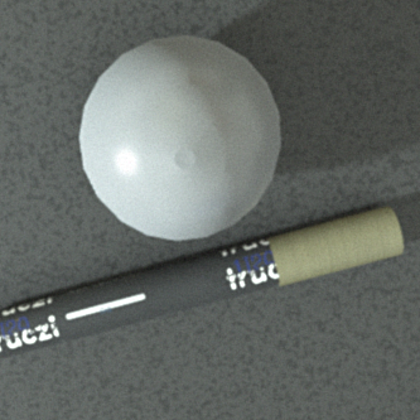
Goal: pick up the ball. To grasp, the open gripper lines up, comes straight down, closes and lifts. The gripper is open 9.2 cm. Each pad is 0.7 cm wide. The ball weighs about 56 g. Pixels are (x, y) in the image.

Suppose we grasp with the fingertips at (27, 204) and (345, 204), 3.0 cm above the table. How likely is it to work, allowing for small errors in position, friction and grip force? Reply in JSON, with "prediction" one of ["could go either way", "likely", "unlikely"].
{"prediction": "could go either way"}
